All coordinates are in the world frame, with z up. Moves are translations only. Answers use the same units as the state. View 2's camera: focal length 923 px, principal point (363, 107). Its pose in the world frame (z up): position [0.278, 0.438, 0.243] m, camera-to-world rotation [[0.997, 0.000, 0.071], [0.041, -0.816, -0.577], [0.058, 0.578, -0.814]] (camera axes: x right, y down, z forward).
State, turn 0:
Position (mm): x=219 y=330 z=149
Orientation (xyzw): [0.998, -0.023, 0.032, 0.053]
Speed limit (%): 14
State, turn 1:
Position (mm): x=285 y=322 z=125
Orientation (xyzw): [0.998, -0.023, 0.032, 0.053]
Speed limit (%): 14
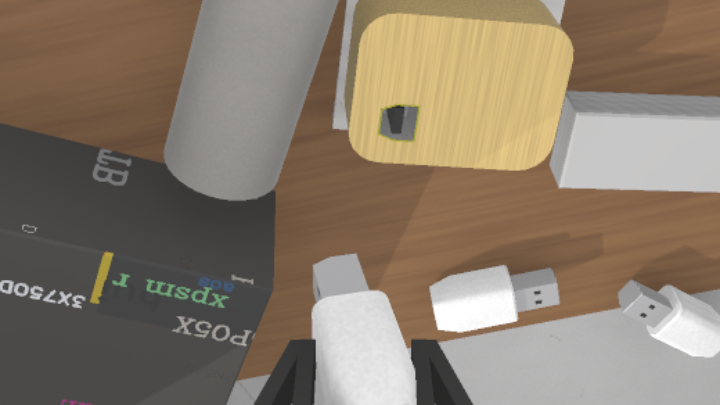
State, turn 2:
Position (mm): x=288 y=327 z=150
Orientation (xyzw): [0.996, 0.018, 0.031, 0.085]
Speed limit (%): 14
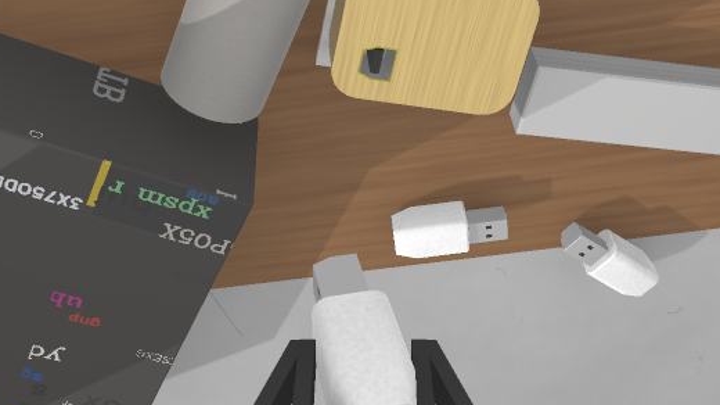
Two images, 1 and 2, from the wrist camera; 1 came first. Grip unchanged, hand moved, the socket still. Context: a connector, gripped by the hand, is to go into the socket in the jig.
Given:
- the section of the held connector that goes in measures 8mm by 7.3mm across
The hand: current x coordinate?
288
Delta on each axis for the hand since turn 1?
x=3 y=5 z=25
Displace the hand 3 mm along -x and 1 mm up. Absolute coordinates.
x=285 y=327 z=151
